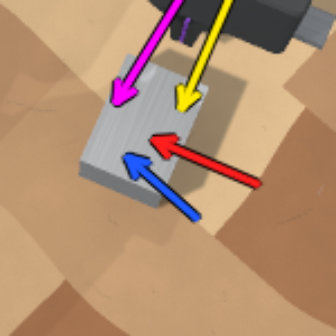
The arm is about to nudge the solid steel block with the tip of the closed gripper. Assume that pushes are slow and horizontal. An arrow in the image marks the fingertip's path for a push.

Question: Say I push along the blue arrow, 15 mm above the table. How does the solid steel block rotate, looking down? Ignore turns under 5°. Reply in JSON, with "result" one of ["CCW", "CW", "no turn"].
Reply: {"result": "CW"}
